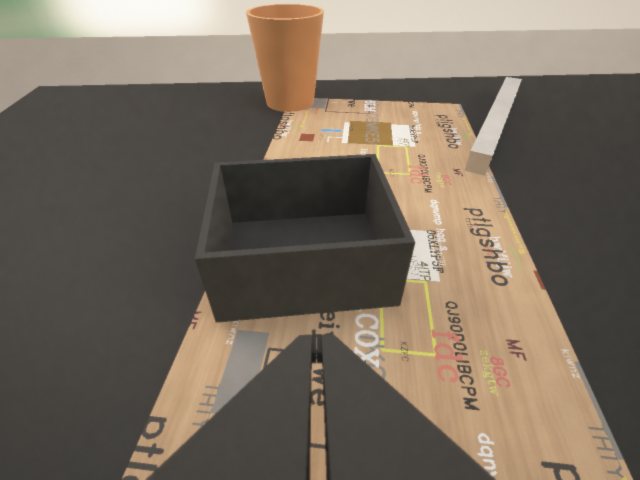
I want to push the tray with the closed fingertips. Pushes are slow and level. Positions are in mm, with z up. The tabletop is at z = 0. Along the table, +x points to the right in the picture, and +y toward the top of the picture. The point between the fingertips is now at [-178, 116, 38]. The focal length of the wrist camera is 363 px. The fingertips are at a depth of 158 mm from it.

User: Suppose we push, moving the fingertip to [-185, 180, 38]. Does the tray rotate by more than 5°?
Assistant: No
